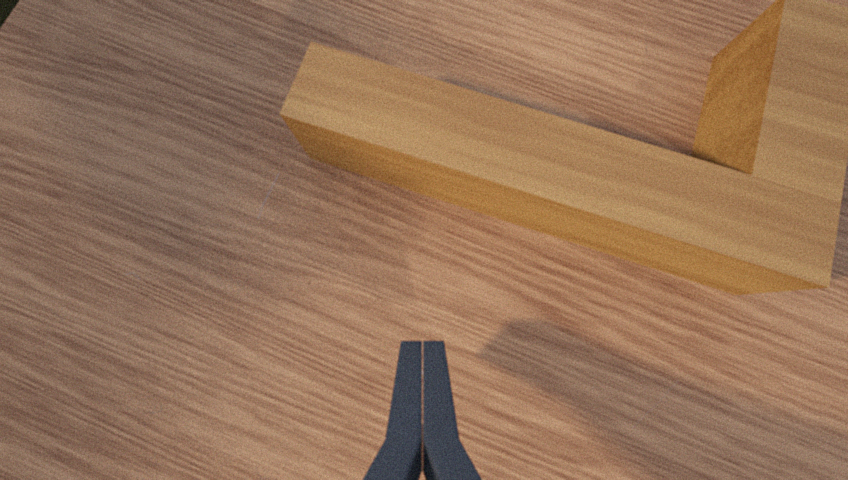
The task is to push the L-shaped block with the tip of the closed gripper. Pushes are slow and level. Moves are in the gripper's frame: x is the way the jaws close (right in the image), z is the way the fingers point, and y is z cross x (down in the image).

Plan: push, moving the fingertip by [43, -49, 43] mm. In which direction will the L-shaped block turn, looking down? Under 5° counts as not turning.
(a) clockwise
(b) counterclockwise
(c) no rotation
a
